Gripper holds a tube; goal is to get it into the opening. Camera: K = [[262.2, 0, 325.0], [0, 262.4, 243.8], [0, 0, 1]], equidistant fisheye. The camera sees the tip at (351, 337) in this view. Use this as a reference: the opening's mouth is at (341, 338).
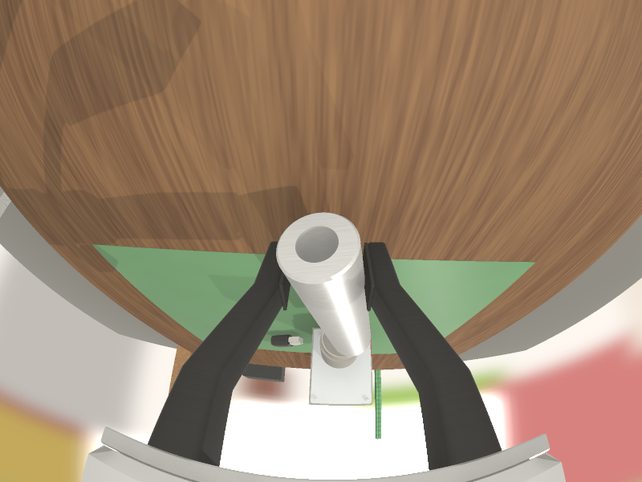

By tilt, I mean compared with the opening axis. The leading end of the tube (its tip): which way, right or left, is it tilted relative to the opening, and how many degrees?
Right, 9°
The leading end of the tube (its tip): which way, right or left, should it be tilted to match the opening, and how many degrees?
Left, 9°
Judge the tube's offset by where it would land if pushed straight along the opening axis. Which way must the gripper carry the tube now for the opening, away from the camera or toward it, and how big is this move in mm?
Away from the camera, 5 mm.
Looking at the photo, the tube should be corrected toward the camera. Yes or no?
No
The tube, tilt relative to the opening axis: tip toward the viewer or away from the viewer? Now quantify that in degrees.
Away, 3 degrees
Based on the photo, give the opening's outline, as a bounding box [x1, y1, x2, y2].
[323, 320, 360, 356]
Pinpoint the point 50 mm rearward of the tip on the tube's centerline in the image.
(344, 318)
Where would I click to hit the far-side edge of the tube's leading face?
(355, 319)
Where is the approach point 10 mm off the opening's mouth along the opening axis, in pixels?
(342, 335)
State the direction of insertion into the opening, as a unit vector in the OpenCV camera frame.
[0.01, 0.59, 0.81]
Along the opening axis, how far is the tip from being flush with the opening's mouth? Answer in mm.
Unclear at this size: probably 12 to 38 mm. A closer look would settle it.
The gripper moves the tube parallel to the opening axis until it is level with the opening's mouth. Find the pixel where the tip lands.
(348, 345)
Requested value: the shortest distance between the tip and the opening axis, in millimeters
9 mm
